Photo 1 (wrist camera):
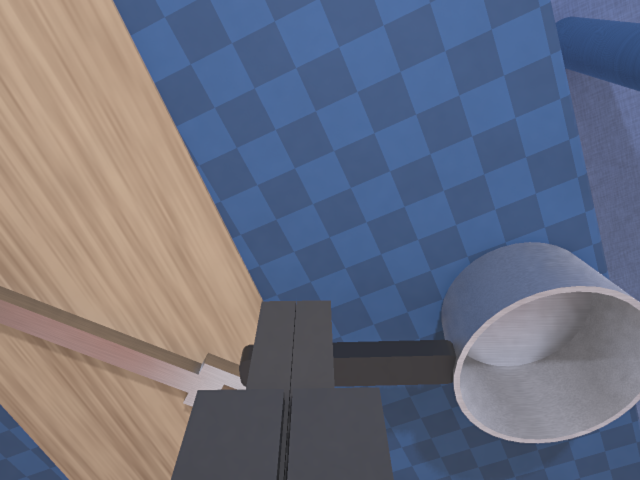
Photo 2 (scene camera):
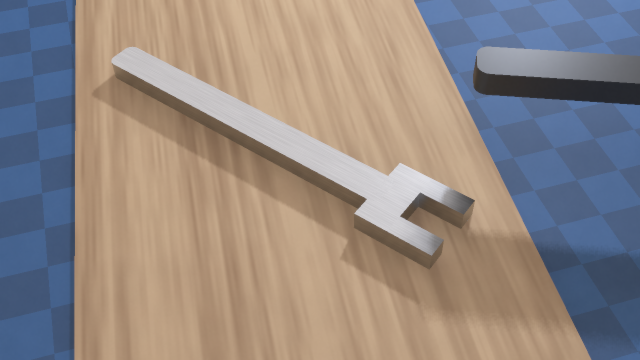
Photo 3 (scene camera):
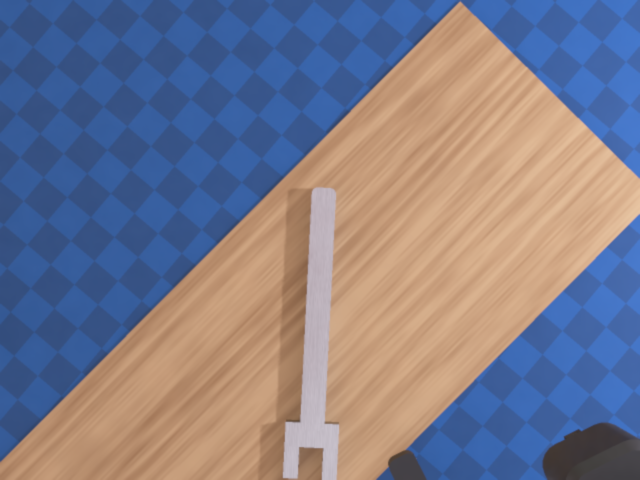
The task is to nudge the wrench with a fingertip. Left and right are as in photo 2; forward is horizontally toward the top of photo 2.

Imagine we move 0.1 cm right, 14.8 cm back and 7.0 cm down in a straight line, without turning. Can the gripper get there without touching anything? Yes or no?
Yes
